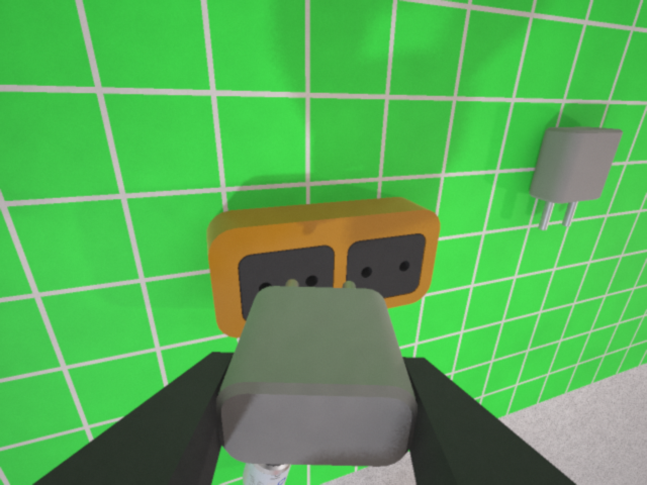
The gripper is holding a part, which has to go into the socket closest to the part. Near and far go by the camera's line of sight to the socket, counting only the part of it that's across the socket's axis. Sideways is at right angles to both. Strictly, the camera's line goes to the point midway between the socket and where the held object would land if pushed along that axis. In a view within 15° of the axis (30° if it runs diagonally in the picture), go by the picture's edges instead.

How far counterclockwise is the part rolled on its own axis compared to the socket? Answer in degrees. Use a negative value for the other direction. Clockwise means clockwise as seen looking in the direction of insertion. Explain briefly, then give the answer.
Across its leading end, its midline runs from [286, 284] to [354, 286]
Matched to the socket, that would run from [286, 284] to [354, 285]
So it's rolled about 1° clockwise
So: -1
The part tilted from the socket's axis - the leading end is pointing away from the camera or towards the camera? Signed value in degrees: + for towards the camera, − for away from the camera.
-10
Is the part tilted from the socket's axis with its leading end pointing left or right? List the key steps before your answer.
Leading end at [320, 285]
50 mm back along its center line: [316, 410]
If it were straight, that would be at [400, 404]
The difference has a component of 74.8 px left
At about 5.04 px/mm, that's 74.8 / 5.04 = 14.8 mm
Its back end leans asin(14.8 / 50) = 17° that way, so its leading end points right
So: Right
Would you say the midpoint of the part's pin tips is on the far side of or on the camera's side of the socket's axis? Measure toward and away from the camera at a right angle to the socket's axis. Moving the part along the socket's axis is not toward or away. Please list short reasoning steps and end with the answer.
Leading end at [320, 285], socket at [289, 284]
Gap along the axis ≈ 21.3 mm
Pushed straight in, it lands at [302, 258]
Its miss has a component of 15.8 px towards the camera
Scale that way ≈ 2.14 px/mm
Offset = 15.8 / 2.14 = 7.4 mm
So: Camera's side
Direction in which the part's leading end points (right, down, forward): [0.00, -0.36, 0.93]
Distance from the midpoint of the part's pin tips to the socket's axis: 12.3 mm
